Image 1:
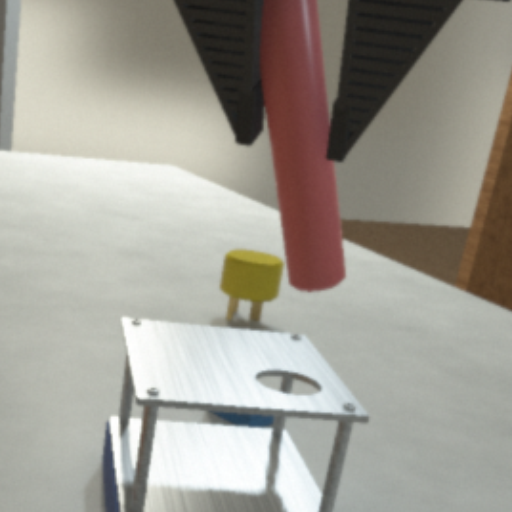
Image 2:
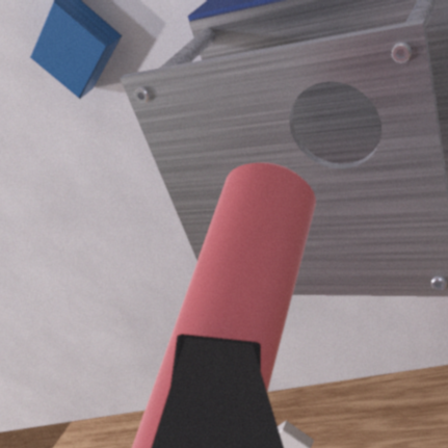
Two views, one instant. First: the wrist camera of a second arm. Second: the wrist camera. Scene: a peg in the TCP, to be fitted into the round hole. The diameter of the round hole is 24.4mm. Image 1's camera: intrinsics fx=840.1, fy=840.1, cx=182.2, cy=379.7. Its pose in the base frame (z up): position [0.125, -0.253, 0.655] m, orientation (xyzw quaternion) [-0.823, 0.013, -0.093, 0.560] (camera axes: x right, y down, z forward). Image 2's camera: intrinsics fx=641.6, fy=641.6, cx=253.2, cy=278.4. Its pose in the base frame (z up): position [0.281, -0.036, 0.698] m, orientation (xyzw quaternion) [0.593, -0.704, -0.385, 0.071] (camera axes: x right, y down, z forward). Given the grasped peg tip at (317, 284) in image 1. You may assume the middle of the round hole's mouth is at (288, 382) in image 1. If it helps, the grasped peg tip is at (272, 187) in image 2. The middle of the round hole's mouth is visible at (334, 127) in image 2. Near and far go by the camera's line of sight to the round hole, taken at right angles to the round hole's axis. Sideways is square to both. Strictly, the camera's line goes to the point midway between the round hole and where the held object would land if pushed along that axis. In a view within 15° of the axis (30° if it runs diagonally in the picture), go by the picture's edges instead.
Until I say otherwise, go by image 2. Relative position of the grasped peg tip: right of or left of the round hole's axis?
left
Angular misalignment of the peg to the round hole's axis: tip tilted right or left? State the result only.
left
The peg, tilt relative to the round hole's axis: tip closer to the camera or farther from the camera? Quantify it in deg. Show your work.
Tip at (272, 187)
30 mm back along its center line: (236, 307)
If it were straight, that would be at (217, 273)
The difference has a component of 24.7 px farther from the camera
At about 3.54 px/mm, that's 24.7 / 3.54 = 7.0 mm
Its rear end leans asin(7.0 / 30) = 13° that way, so its tip points closer to the camera
Final answer: 13° closer
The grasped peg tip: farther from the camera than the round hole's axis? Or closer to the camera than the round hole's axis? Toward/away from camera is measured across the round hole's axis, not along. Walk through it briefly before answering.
Image 2: tip at (272, 187), round hole at (334, 127)
Image 1: tip at (317, 284), round hole at (288, 382)
Let g be the gap along the axis, d the offset away from image 2's camera, and s the offset to the right in image 2
s ≈ -5.0 mm
In image 2 it looks 17.4 mm out along the axis: 0.52 g + 0.86 d + 0.02 s = 17.4
In image 1 it looks 35.6 mm out along the axis: 0.94 g + 0.14 d - 0.31 s = 35.6
Solving: g = 36.5 mm, d = -1.7 mm
Final answer: closer
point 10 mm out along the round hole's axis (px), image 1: (293, 356)
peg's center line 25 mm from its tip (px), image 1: (309, 213)
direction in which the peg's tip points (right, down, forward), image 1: [0.18, 0.90, 0.39]
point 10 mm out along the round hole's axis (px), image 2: (323, 145)
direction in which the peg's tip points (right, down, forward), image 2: [0.25, -0.84, 0.48]
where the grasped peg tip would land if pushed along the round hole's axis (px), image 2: (320, 112)
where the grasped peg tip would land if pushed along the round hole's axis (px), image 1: (298, 380)
